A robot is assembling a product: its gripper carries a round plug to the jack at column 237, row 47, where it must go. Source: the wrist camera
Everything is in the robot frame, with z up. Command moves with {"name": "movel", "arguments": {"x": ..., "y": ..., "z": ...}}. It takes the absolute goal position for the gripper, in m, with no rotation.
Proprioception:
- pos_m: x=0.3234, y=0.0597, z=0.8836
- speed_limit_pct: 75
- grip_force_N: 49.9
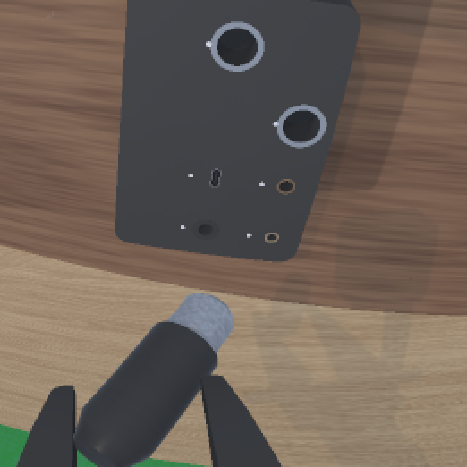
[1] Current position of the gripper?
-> x=0.3234, y=0.0597, z=0.8836
